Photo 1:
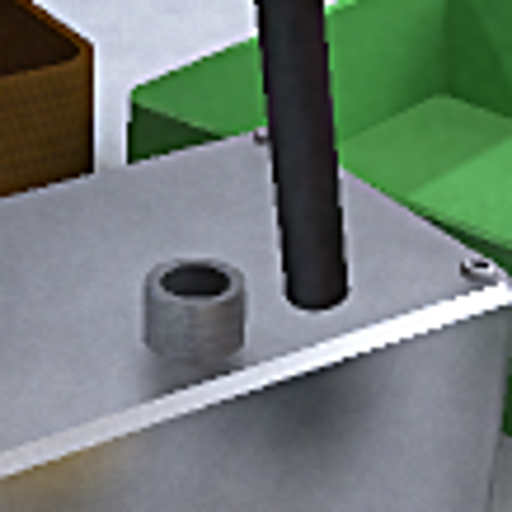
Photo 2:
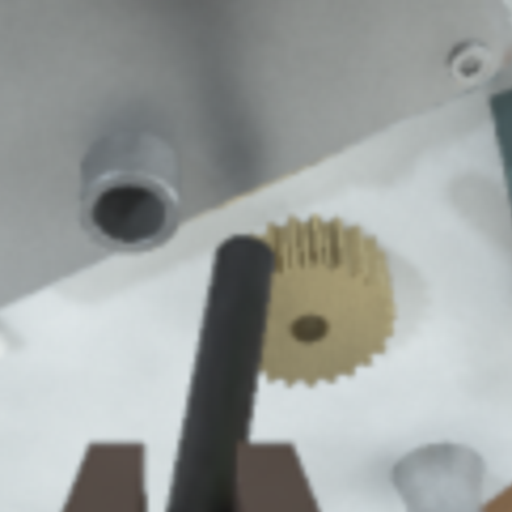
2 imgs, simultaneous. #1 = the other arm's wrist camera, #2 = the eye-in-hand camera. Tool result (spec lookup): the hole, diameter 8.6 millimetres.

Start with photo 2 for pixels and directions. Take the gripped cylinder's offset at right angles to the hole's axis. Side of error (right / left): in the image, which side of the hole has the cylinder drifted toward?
Right
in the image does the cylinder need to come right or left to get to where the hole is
left
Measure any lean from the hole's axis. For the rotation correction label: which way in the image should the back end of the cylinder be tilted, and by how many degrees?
Right, 8°
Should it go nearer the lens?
Yes
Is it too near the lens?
No
